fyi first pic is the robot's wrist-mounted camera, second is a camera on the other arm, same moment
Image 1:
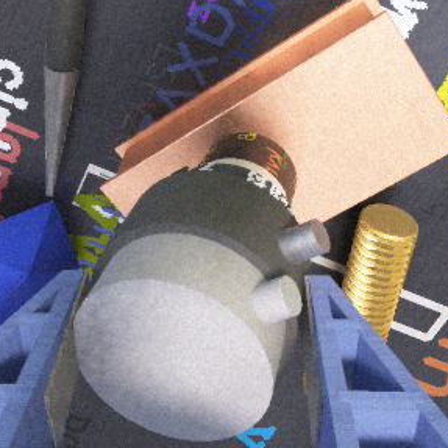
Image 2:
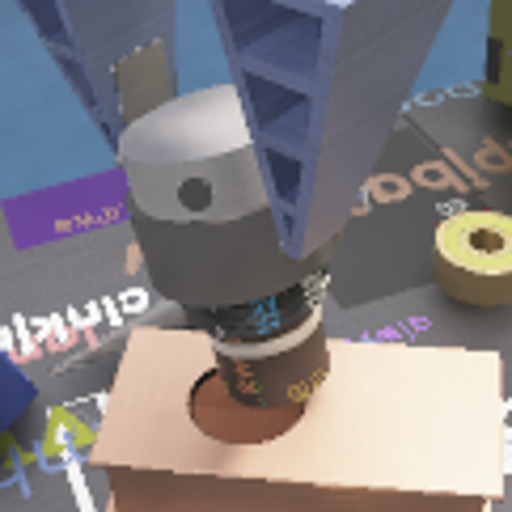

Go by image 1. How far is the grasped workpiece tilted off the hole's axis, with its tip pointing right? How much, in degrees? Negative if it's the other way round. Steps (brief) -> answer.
Tip at x=250, y=172
50 mm back along its center line: x=199, y=292
If it were straight, that would be at x=253, y=294
The difference has a component of 53.9 px left
At about 4.62 px/mm, that's 53.9 / 4.62 = 11.7 mm
Its tail end leans asin(11.7 / 50) = 14° that way, so its tip points right
Answer: 14

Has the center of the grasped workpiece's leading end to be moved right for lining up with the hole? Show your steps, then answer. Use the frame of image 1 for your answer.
Tip at x=250, y=172, hole at x=240, y=189
Gap along the axis ≈ 4.3 mm
Pushed straight in, it lands at x=250, y=165
Its miss has a component of 10.3 px right
Scale that way ≈ 3.35 px/mm
Offset = 10.3 / 3.35 = 3.1 mm
Answer: no

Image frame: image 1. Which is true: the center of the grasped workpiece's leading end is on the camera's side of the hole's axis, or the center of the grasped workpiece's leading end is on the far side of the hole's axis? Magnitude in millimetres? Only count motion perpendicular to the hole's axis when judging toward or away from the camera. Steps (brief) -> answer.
Image 1: tip at x=250, y=172, hole at x=240, y=189
Image 2: tip at x=277, y=374, hole at x=247, y=399
Let g be the gap along the axis, d the offset away from image 1's camera, and s the offset to the right in image 1
s ≈ 3.1 mm
In image 1 it looks -4.8 mm out along the axis: 0.54 g + 0.84 d - 0.01 s = -4.8
In image 2 it looks 5.6 mm out along the axis: 0.69 g - 0.51 d - 0.52 s = 5.6
Solving: g = 4.2 mm, d = -8.4 mm
Answer: camera's side, 8.4 mm
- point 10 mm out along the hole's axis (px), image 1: x=240, y=208
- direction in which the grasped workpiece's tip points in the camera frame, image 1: [0.23, -0.38, 0.89]
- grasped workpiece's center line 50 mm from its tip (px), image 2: x=229, y=199
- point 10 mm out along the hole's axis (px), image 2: x=244, y=371
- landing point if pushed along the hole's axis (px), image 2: x=278, y=386

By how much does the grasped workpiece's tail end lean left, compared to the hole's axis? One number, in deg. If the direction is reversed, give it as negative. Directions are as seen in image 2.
10

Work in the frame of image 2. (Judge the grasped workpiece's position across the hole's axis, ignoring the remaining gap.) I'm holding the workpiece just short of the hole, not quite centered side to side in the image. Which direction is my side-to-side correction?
Leftward.
